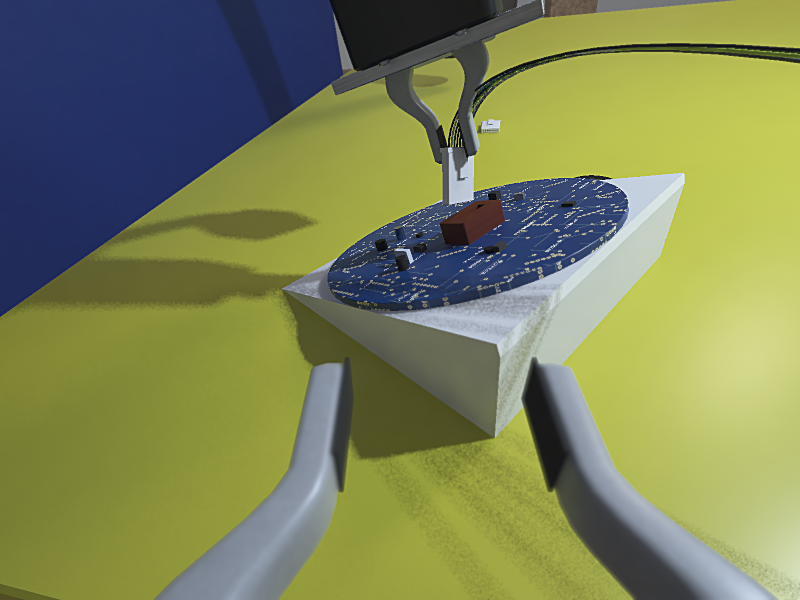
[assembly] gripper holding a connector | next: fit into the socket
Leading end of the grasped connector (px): (458, 202)
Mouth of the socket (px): (470, 211)
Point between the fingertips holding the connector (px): (458, 157)
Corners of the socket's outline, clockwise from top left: (454, 218), (477, 204), (485, 204), (461, 218)
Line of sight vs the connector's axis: 82.1°
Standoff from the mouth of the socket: 7 mm
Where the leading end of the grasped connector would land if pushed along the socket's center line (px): (461, 216)
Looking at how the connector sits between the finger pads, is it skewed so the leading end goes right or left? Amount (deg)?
12.2° left
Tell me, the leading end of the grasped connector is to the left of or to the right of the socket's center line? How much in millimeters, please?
5 mm left
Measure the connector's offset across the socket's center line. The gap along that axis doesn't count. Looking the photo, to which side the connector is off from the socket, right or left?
Left
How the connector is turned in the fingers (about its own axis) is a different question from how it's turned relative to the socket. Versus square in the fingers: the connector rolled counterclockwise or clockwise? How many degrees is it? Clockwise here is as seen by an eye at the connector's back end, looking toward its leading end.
26.1° clockwise
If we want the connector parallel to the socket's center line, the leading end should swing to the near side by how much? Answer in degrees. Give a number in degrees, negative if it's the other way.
-5.6
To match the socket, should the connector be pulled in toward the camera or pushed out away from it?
Pushed out
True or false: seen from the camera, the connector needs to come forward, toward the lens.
False
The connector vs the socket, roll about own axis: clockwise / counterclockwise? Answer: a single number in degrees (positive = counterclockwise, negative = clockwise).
1.2
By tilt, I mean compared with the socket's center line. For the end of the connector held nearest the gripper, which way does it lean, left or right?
right
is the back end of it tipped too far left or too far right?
right
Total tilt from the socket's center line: 15.8°
